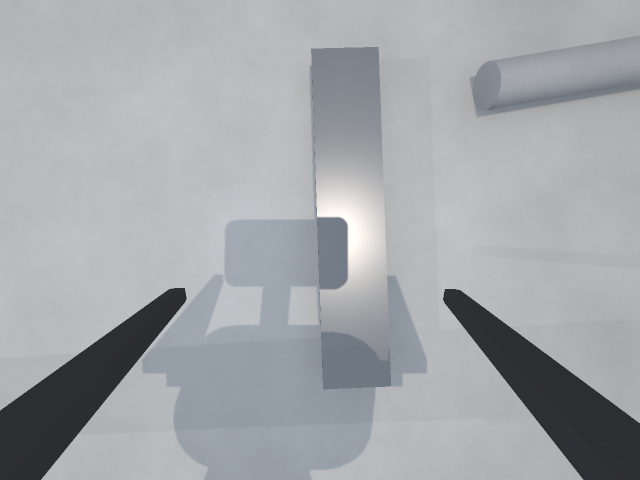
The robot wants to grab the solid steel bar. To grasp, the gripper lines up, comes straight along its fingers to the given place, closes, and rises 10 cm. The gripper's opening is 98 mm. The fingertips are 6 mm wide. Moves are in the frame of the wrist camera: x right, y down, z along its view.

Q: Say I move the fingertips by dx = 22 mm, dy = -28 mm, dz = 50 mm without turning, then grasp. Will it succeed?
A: No
